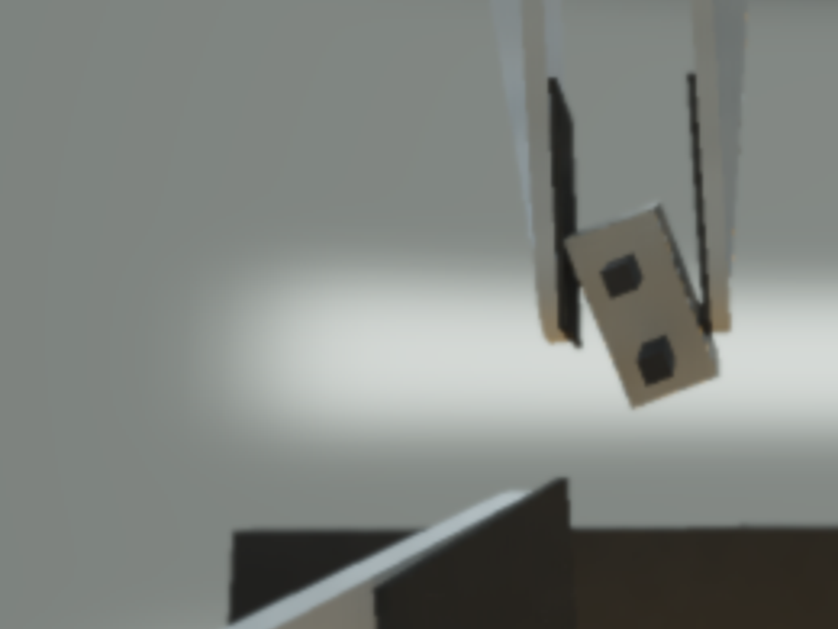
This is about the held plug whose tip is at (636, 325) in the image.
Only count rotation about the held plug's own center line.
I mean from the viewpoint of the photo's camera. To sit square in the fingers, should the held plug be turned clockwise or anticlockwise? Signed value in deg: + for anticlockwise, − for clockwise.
-17.2
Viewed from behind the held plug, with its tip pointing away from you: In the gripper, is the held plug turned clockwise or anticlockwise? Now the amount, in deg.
Clockwise, 17.2°
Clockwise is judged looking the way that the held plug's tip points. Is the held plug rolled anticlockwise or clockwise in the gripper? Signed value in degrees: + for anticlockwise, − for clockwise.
-17.2
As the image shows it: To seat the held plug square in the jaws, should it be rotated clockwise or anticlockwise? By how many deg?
Clockwise, 17.2°
